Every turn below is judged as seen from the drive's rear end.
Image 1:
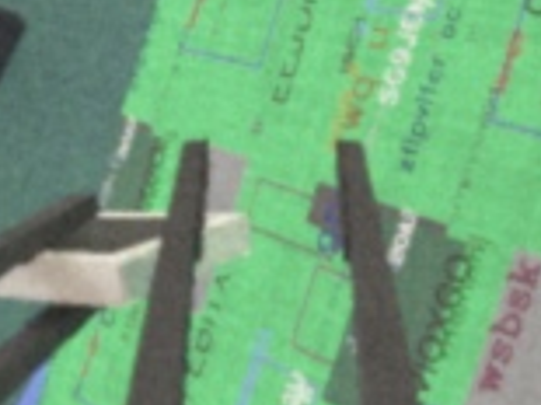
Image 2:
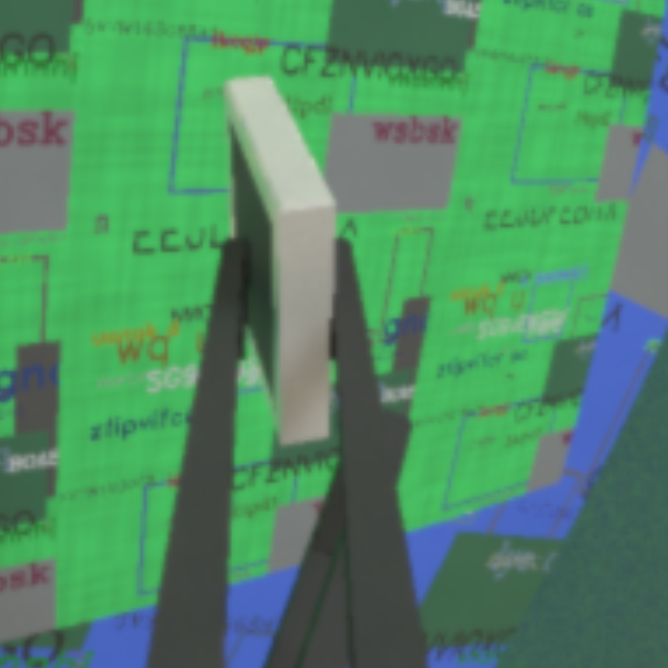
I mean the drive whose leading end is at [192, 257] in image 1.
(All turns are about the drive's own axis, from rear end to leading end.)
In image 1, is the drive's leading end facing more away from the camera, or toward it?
Toward
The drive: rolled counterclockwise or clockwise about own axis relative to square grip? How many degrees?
Counterclockwise, 13°
